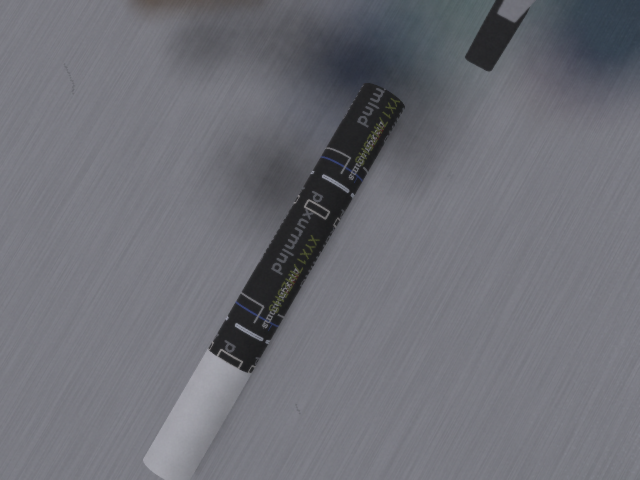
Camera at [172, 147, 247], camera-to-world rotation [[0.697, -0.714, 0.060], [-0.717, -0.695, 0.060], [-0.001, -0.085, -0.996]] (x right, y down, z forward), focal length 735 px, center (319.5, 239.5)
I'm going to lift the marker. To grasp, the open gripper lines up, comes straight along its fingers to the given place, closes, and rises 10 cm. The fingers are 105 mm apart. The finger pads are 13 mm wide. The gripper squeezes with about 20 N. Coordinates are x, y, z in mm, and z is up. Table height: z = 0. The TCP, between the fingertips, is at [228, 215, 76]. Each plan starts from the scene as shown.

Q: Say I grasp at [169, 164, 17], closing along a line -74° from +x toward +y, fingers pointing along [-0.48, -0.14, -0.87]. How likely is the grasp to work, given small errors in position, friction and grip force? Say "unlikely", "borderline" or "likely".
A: borderline

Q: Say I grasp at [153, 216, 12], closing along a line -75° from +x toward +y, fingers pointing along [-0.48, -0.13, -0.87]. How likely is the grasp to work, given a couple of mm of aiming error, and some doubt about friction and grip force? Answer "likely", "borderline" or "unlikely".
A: unlikely

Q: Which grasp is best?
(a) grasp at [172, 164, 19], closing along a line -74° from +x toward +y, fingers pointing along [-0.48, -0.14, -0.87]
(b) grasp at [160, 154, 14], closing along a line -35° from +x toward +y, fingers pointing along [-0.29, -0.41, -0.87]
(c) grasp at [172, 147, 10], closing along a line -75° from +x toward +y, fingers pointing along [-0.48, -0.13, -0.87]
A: (c)

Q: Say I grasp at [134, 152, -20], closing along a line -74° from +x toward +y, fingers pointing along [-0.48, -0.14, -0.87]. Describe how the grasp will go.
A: A finger hits the table on the way in.

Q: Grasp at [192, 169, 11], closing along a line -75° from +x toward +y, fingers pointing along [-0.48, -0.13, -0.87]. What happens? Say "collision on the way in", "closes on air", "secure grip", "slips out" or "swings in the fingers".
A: secure grip

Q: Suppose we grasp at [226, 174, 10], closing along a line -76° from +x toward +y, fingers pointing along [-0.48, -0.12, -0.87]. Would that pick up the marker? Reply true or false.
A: true

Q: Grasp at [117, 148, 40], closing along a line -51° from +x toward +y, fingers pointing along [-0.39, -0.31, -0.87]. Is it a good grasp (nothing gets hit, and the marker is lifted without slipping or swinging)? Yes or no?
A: No

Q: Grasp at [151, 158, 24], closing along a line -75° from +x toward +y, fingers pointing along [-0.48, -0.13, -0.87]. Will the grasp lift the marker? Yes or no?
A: No
